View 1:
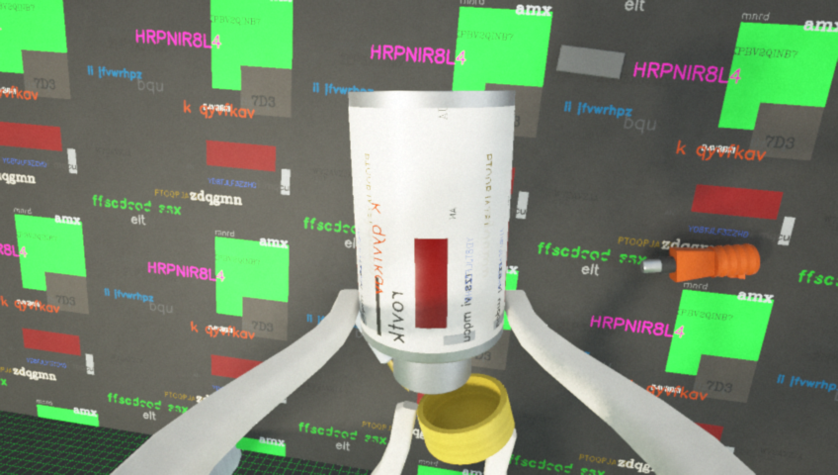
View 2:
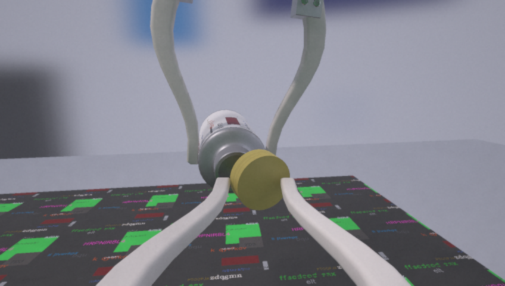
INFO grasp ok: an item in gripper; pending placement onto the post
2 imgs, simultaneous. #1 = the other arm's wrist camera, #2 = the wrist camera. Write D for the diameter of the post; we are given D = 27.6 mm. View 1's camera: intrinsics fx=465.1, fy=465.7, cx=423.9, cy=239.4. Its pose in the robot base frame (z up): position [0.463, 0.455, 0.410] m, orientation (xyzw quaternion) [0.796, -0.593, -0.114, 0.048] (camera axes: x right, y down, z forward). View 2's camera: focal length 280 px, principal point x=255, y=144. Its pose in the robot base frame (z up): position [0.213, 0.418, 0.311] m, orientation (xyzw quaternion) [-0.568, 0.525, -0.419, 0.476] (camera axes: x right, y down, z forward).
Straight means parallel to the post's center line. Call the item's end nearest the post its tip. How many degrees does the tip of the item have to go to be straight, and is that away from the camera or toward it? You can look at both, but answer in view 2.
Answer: 5°, away from the camera

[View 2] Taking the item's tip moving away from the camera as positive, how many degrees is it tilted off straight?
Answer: -5°

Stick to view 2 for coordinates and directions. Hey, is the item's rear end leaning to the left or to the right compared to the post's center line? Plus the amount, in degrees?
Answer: Right, 13 degrees

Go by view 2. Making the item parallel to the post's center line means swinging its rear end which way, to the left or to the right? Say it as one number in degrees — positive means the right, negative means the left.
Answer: -13
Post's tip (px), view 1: x=432, y=371
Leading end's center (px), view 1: x=461, y=401
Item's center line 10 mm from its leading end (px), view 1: x=467, y=423
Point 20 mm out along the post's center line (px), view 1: x=432, y=418
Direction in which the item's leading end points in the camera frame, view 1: [-0.25, -0.92, -0.28]
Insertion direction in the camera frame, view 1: [-0.01, -0.95, -0.31]
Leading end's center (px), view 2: x=255, y=175
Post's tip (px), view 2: x=236, y=172
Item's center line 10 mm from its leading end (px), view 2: x=263, y=181
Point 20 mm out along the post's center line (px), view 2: x=240, y=185
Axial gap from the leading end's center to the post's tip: 10.7 mm
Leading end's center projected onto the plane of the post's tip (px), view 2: x=252, y=168
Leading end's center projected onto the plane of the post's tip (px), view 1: x=461, y=375
